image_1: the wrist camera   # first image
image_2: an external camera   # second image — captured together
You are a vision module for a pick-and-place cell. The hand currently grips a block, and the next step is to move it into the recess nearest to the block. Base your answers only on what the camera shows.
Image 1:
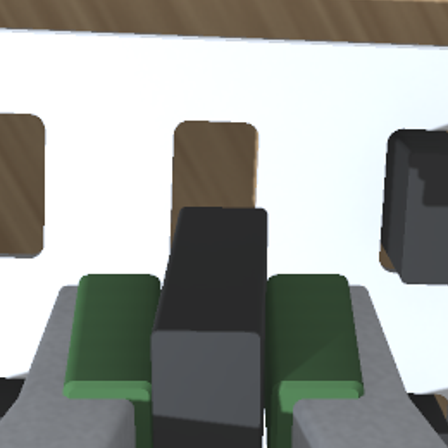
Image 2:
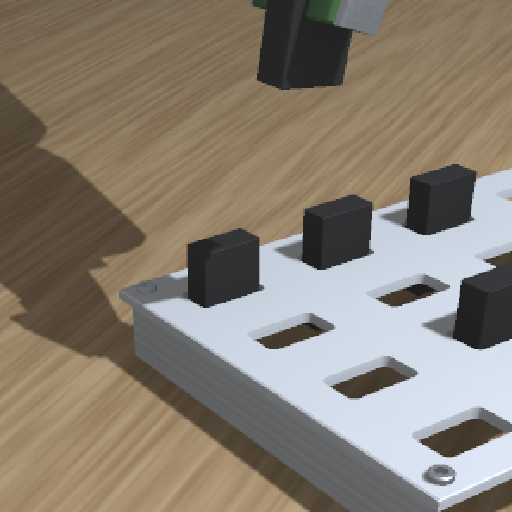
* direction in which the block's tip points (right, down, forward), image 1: [0.05, -0.38, 0.92]
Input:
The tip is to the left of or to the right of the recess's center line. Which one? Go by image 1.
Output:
right
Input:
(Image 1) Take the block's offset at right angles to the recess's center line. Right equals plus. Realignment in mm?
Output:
-0.9 mm
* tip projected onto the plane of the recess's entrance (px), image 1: (220, 196)
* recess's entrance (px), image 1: (214, 194)
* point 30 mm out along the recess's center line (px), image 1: (214, 236)
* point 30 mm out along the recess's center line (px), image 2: (296, 207)
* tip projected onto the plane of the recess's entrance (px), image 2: (289, 329)
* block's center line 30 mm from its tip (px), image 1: (207, 417)
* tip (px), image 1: (223, 287)
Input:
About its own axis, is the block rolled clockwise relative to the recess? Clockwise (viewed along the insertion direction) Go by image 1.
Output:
no
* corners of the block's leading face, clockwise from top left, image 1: (178, 206), (267, 207), (266, 366), (180, 364)
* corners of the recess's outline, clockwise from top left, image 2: (243, 333), (309, 311), (339, 327), (272, 351)
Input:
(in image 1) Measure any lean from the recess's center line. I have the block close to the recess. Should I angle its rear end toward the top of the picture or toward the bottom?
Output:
Top
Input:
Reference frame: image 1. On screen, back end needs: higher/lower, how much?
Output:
Higher, 7.9°
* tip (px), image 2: (299, 82)
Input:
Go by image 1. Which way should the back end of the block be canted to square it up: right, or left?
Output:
It should be canted right.
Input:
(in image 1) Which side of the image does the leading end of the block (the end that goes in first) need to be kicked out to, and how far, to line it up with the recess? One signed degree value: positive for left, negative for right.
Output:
2.8°
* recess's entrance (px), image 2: (291, 330)
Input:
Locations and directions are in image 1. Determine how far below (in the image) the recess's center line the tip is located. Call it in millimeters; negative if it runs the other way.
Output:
0.3
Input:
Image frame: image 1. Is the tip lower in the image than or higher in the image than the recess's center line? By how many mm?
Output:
lower, 0.3 mm
